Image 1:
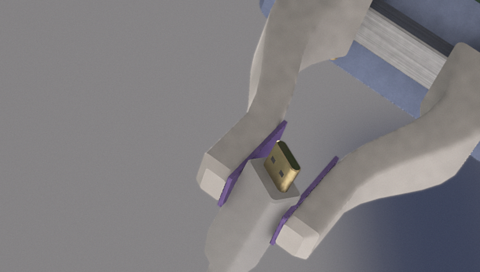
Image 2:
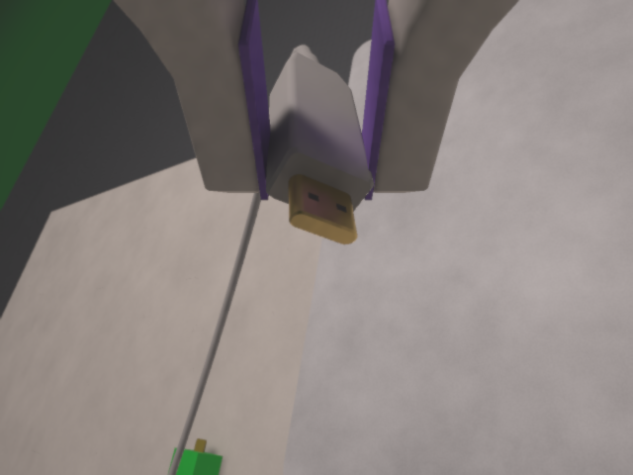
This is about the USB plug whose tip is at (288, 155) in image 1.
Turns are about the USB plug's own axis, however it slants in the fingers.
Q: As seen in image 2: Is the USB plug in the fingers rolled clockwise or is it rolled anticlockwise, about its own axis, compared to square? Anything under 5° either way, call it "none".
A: clockwise
